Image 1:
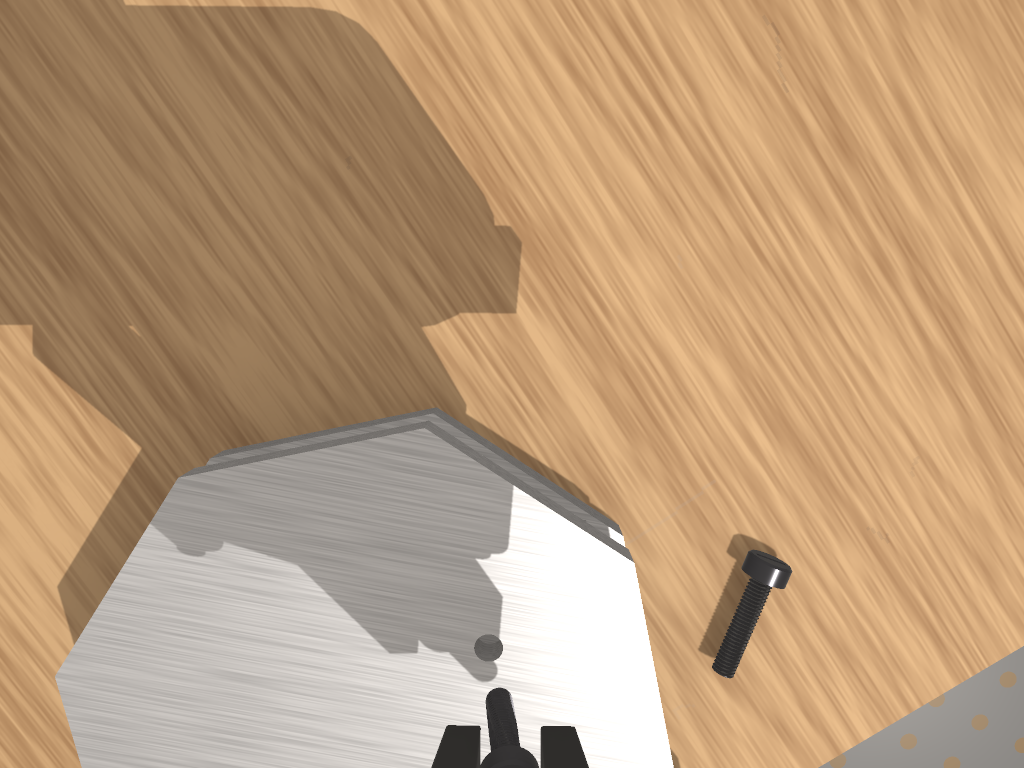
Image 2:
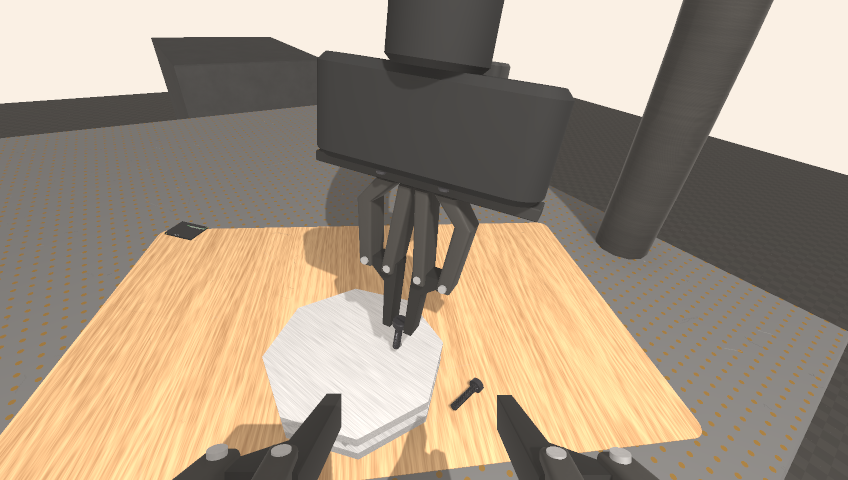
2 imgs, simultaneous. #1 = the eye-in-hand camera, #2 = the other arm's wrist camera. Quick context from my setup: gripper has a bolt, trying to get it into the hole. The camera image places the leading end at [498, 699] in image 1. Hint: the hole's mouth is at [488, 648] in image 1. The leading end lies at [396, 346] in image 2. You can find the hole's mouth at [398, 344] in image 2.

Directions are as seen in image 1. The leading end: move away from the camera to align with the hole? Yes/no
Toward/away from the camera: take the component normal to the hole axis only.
No

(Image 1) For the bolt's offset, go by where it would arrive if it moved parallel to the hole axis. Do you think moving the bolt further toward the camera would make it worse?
No

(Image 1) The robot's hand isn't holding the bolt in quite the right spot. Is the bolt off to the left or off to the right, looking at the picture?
It's off to the right.

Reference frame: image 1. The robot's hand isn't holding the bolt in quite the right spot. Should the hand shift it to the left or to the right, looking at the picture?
It should shift it to the left.

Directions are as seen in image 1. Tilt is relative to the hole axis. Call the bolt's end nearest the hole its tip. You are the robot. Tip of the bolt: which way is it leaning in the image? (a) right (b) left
b
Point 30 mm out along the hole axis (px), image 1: [482, 737]
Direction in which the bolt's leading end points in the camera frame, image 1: [-0.09, -0.13, 0.99]
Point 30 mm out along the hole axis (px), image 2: [399, 313]
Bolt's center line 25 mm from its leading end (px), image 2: [400, 321]
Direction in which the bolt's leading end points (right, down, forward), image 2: [-0.15, 0.79, 0.60]
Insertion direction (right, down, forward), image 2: [-0.07, 0.81, 0.58]
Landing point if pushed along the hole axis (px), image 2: [395, 352]
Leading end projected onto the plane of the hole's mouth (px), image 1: [499, 682]

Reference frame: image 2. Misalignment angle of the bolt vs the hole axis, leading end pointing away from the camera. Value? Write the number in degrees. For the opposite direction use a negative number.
2
